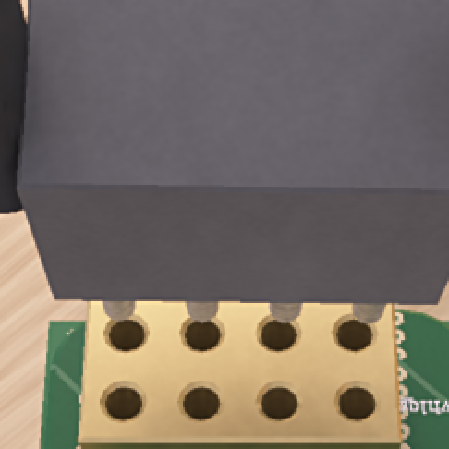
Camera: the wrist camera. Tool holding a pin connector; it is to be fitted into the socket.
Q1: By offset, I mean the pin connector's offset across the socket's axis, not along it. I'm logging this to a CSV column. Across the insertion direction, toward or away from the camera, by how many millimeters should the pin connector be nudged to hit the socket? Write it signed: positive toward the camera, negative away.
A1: 5.2

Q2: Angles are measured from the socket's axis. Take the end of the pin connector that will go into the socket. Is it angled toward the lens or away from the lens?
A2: Away from the lens
